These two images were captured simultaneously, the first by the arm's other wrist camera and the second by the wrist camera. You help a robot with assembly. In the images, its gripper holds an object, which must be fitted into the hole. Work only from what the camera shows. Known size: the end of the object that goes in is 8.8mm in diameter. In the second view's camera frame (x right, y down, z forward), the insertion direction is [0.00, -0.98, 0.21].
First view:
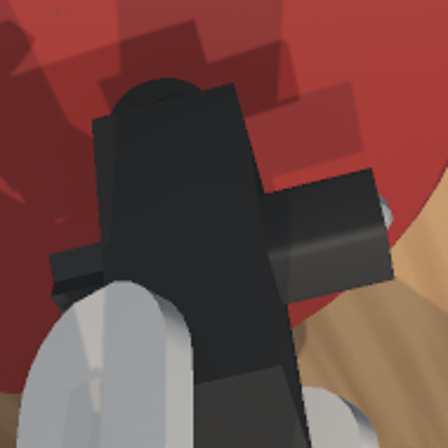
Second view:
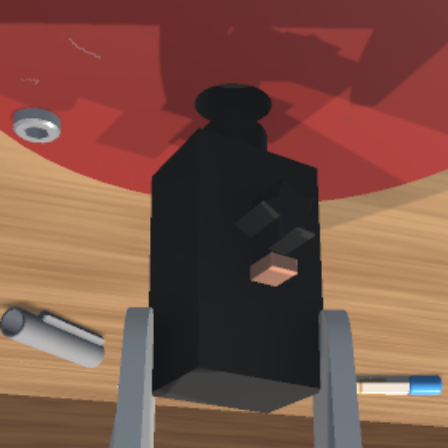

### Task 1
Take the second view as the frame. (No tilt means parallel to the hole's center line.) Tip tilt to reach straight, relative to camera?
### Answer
5° toward the camera.
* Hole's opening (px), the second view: (233, 105)
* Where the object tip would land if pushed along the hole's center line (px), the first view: (175, 106)
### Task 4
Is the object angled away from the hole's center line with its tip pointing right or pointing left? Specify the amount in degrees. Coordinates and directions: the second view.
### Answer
Left, 1 degree
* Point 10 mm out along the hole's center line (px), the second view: (232, 176)
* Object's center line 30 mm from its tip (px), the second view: (235, 351)
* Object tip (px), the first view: (181, 128)
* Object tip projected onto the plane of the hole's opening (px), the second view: (233, 113)
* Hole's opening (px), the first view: (161, 121)
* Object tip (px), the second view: (233, 134)
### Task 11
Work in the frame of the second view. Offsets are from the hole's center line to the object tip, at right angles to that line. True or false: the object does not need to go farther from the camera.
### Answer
True
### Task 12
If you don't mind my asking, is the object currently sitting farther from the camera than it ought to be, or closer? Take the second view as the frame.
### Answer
farther
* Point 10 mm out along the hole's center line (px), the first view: (177, 193)
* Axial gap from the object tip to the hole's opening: 3.0 mm
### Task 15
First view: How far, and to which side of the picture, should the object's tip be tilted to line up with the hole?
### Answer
4° to the left
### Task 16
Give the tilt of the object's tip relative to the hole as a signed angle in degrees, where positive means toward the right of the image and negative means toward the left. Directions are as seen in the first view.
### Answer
+4°
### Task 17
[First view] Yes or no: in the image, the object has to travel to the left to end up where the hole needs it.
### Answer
Yes
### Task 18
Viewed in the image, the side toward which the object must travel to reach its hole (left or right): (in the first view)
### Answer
Left
